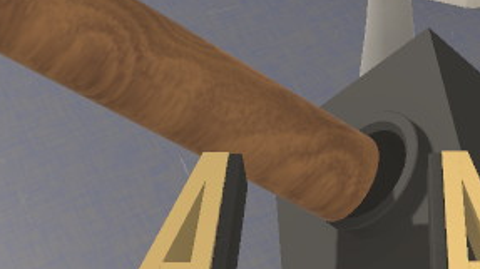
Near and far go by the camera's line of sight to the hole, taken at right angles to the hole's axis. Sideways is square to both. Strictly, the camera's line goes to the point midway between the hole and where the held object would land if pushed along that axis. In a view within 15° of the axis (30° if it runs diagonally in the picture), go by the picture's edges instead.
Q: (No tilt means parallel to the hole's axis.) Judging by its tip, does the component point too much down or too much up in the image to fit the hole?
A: up
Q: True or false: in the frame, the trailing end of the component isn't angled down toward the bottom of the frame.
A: False
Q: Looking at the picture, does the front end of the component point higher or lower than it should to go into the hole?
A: higher
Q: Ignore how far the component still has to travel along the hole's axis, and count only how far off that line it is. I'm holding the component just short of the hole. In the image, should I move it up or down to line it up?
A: up
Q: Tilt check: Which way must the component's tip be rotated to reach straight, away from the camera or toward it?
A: The tip must be rotated 6° away from the camera.
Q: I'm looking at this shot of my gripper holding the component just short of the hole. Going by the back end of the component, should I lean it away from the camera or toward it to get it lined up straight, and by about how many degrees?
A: Toward the camera, 6°
